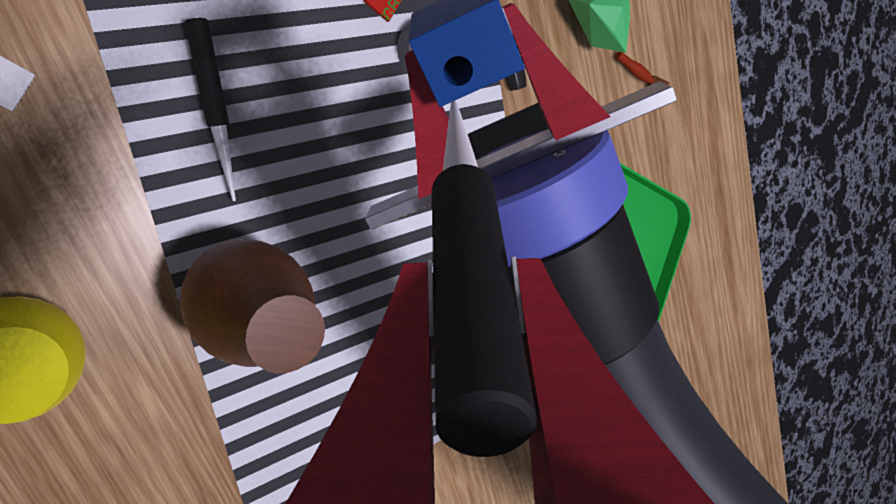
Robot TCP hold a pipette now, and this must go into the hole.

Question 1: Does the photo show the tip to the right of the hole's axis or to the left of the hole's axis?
Left
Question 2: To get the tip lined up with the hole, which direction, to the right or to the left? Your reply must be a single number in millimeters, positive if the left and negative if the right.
-3.1
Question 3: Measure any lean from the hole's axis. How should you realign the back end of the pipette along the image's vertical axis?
Tilt it up
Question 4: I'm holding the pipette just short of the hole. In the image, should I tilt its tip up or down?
Down
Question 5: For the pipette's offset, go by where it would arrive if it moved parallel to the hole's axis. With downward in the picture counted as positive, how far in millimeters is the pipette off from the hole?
-0.8 mm
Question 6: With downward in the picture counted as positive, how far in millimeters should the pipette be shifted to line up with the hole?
+0.8 mm
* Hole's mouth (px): (458, 71)
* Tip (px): (453, 104)
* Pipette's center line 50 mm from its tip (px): (462, 188)
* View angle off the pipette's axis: 22°
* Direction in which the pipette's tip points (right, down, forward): [-0.03, -0.59, 0.81]
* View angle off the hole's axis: 15°
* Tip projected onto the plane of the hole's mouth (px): (449, 69)
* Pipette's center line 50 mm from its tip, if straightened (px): (462, 171)
